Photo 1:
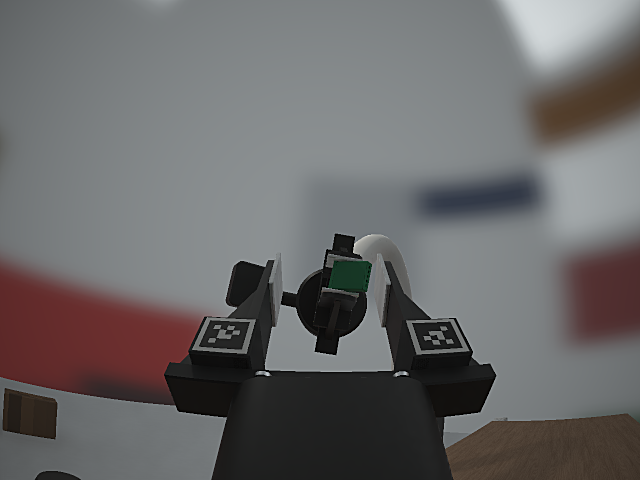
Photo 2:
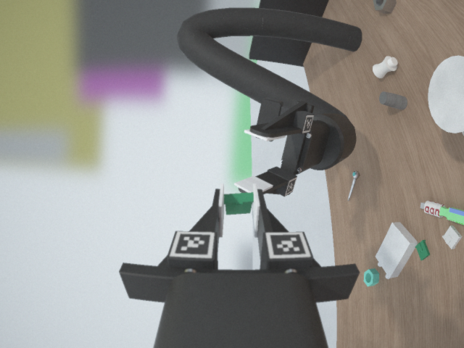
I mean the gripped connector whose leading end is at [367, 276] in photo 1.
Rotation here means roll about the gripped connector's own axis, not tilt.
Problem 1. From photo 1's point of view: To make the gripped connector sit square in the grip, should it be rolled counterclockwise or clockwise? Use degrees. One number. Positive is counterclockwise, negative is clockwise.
5
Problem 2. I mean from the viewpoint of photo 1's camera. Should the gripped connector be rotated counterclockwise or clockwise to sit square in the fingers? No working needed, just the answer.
Counterclockwise
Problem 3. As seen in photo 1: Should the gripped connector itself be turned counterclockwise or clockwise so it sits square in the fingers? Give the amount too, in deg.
Counterclockwise, 5°
